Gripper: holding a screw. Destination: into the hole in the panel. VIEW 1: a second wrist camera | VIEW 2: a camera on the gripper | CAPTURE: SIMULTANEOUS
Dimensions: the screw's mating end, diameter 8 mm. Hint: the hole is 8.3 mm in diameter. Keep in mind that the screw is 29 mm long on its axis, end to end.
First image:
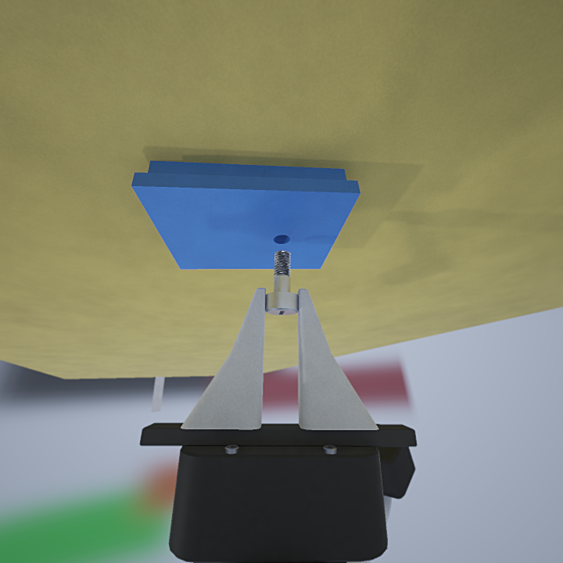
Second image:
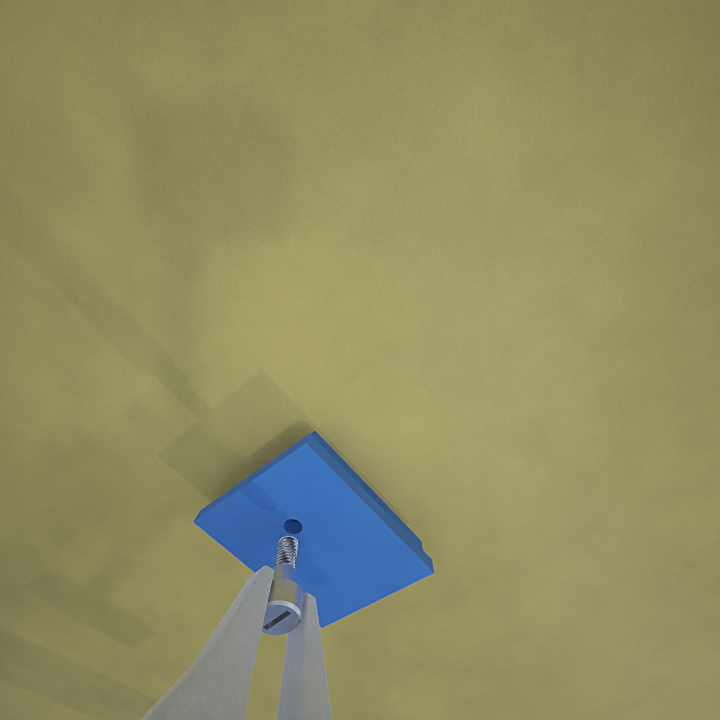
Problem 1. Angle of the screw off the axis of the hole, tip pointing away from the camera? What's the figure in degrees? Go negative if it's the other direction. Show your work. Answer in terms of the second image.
Tip at (288,542)
20 mm back along its center line: (281,592)
If it were straight, that would be at (273,593)
The difference has a component of 2.8 px toward the camera
At about 1.97 px/mm, that's 2.8 / 1.97 = 1.4 mm
Its rear end leans asin(1.4 / 20) = 4° that way, so its tip points away from the camera
Answer: 4

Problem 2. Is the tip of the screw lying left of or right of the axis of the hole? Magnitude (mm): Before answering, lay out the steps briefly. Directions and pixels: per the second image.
Tip at (288,542), hole at (292,526)
Gap along the axis ≈ 7.7 mm
Pushed straight in, it lands at (293,526)
Its miss has a component of 0.2 px right
Scale that way ≈ 2.37 px/mm
Offset = 0.2 / 2.37 = 0.1 mm
Answer: 0.1 mm right

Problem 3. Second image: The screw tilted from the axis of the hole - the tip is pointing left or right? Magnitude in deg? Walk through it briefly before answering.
Tip at (288,542)
20 mm back along its center line: (281,592)
If it were straight, that would be at (273,593)
The difference has a component of 6.7 px right
At about 2.93 px/mm, that's 6.7 / 2.93 = 2.3 mm
Its rear end leans asin(2.3 / 20) = 7° that way, so its tip points left
Answer: 7° left
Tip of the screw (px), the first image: (282,253)
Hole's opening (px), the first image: (281,239)
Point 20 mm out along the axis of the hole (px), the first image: (284,276)
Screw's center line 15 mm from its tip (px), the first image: (282,282)
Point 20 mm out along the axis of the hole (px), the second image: (279,572)
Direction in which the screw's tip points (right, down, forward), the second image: [-0.08, -0.31, 0.95]
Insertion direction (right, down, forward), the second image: [0.05, -0.35, 0.94]
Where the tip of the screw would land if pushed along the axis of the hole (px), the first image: (281,239)

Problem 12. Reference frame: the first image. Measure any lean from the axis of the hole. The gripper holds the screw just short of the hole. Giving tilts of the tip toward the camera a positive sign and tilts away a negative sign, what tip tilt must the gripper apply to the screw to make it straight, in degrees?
-7°

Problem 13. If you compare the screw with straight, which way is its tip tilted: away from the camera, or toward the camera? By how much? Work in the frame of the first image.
Toward the camera, 7 degrees
